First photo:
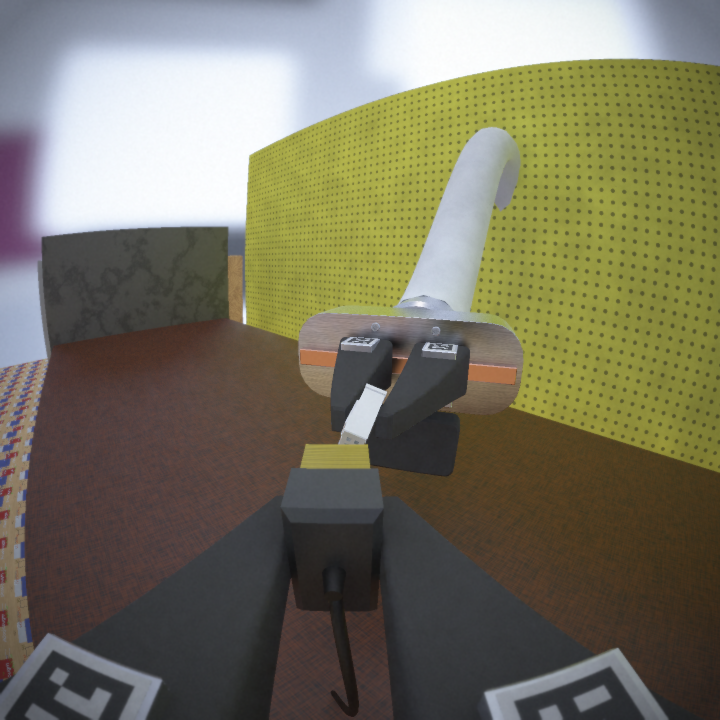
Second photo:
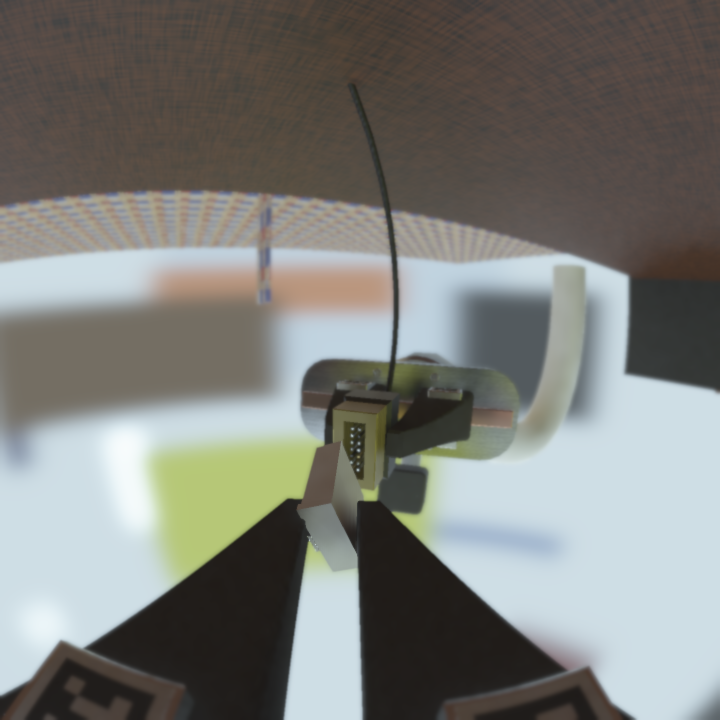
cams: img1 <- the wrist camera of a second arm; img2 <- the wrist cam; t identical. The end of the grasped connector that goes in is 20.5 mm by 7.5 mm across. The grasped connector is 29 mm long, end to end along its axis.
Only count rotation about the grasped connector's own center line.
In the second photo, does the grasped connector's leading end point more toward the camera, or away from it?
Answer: Away
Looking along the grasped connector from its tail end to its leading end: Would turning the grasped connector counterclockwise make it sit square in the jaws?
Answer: No
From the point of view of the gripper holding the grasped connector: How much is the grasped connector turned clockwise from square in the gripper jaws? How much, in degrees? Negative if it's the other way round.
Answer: -20
